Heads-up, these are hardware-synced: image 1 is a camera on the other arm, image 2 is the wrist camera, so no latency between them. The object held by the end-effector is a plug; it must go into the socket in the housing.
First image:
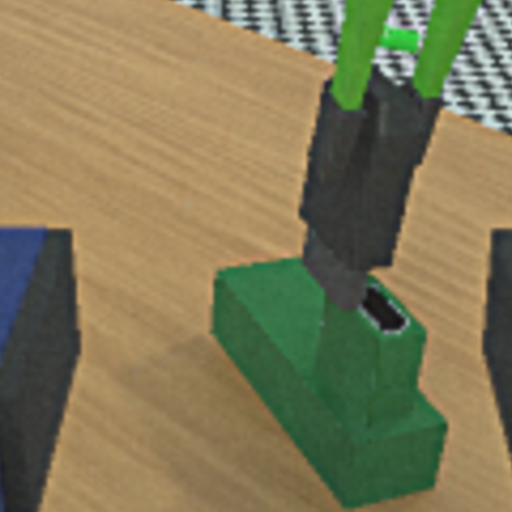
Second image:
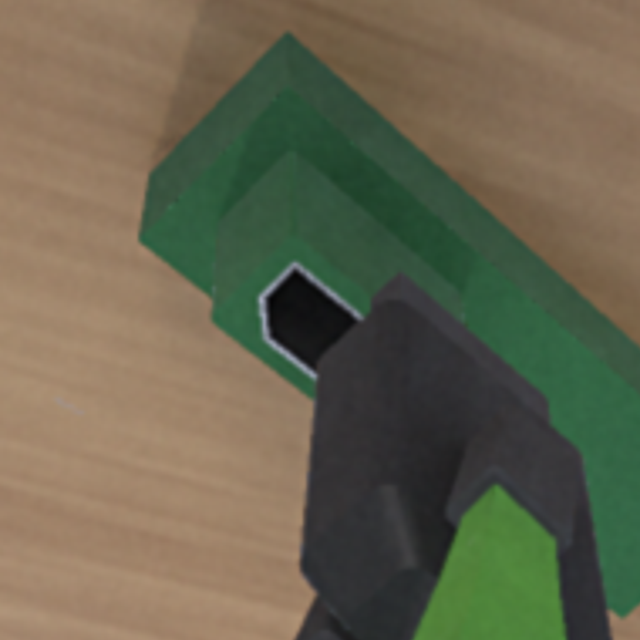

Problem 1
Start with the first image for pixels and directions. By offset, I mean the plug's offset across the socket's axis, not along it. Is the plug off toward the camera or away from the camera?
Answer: away from the camera

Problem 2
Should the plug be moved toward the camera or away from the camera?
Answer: toward the camera

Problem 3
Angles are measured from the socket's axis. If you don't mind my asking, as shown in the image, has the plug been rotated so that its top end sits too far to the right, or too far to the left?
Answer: Its top end sits 4° too far to the right.

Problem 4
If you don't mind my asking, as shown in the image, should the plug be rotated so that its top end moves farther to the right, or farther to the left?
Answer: Its top end should move 4° farther to the left.

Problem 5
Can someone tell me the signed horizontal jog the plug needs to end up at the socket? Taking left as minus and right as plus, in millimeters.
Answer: +10.7 mm

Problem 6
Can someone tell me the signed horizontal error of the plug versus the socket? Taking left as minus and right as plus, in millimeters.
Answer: -10.7 mm
